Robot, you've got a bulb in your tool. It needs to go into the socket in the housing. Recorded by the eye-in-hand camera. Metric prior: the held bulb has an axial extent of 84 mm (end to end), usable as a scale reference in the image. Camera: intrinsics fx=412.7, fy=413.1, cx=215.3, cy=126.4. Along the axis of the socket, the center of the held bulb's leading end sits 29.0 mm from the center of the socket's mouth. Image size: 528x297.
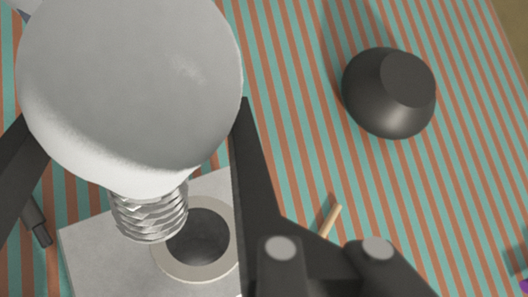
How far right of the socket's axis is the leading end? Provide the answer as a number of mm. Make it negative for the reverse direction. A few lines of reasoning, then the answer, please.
Leading end at (151, 211), socket at (197, 235)
Gap along the axis ≈ 29.0 mm
Pushed straight in, it lands at (158, 252)
Its miss has a component of 40.9 px left
Scale that way ≈ 2.52 px/mm
Offset = 40.9 / 2.52 = 16.2 mm
Answer: -16.2

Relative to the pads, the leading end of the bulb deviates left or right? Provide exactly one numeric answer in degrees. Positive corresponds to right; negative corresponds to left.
-1

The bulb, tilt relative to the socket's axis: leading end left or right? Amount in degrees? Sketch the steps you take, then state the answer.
Leading end at (151, 211)
50 mm back along its center line: (137, 102)
If it were straight, that would be at (133, 104)
The difference has a component of 3.9 px right
At about 3.95 px/mm, that's 3.9 / 3.95 = 1.0 mm
Its rear end leans asin(1.0 / 50) = 1° that way, so its leading end points left
Answer: left, 1°

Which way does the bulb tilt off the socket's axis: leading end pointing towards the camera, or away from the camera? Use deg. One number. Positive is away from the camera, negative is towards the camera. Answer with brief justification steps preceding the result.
If it were straight, the bulb would be seen about 33° from end-on
It's seen about 34° from end-on
Its rear end leans 34 - 33 = 1° away from the camera, so its leading end points towards the camera
Answer: -1

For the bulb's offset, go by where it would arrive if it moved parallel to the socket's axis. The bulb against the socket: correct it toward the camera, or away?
away

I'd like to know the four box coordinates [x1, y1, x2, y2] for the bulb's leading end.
[116, 184, 185, 242]

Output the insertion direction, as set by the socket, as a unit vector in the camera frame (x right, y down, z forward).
[-0.02, 0.70, 0.72]

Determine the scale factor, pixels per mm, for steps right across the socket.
2.5
